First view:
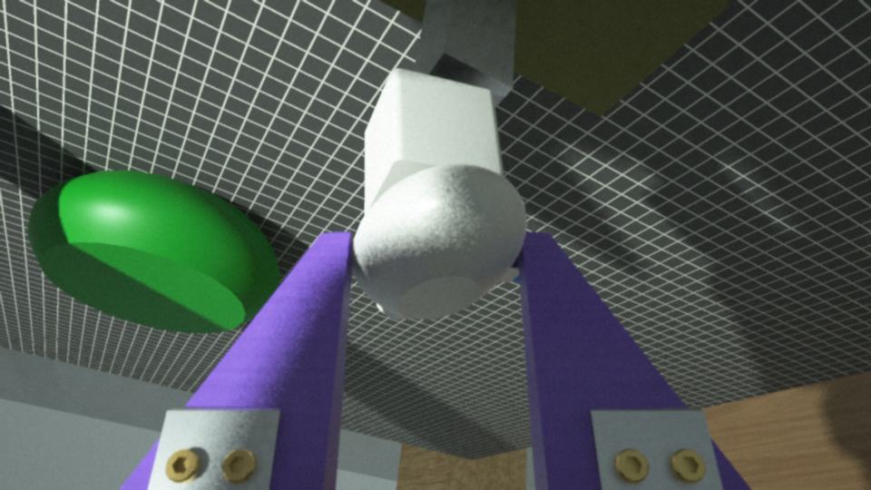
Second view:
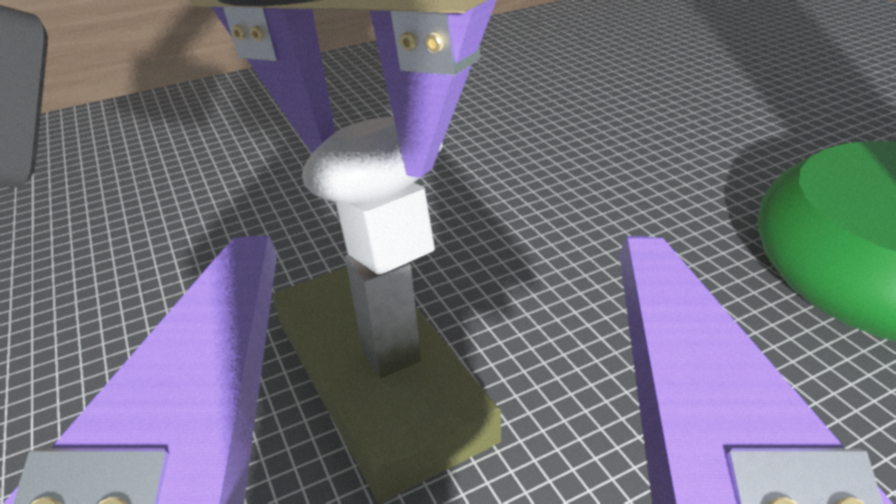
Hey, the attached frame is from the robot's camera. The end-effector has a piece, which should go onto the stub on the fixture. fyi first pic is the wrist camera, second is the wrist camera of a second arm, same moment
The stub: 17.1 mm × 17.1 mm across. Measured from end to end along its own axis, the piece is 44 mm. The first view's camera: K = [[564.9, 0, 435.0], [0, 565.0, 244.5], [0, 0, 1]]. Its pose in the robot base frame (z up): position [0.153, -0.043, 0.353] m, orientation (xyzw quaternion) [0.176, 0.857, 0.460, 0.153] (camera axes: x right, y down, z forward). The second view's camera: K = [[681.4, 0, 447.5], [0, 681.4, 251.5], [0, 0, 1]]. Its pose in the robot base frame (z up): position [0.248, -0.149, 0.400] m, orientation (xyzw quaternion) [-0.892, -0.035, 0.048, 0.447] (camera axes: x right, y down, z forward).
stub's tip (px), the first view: (458, 96)
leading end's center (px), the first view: (426, 113)
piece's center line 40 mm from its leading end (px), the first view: (436, 281)
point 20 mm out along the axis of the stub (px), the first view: (451, 165)
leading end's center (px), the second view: (390, 251)
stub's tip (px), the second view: (377, 260)
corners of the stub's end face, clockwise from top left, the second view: (345, 255), (389, 240), (410, 264), (364, 281)
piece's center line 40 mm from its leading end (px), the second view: (368, 138)
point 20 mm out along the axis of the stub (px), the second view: (370, 211)
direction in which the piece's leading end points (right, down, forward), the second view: [0.14, 0.88, 0.46]
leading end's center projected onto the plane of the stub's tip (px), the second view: (392, 265)
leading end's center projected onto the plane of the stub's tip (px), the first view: (429, 94)

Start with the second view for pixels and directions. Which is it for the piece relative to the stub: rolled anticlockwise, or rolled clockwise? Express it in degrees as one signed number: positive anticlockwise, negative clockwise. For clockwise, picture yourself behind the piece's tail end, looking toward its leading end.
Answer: 7

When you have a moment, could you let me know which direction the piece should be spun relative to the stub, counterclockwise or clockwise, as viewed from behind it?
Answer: Clockwise

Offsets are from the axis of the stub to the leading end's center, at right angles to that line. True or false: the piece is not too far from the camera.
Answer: True

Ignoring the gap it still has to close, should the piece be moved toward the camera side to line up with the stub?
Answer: No

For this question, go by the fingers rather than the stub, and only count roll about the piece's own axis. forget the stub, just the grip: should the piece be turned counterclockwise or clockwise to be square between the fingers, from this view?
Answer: counterclockwise

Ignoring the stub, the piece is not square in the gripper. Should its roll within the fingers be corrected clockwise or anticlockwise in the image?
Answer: Anticlockwise

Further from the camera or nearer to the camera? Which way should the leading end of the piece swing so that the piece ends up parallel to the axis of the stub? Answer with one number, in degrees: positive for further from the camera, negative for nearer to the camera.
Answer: 9

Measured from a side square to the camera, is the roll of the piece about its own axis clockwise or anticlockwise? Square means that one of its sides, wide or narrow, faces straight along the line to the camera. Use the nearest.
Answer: anticlockwise

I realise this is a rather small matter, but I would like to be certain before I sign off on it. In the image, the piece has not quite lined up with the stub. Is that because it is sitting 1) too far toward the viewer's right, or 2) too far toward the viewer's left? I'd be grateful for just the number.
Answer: 1

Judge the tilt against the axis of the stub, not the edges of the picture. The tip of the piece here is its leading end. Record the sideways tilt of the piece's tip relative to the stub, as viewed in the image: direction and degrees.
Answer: Right, 3°

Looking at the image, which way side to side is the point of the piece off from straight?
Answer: Right

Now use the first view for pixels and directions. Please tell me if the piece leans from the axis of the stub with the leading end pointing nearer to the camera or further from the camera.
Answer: nearer
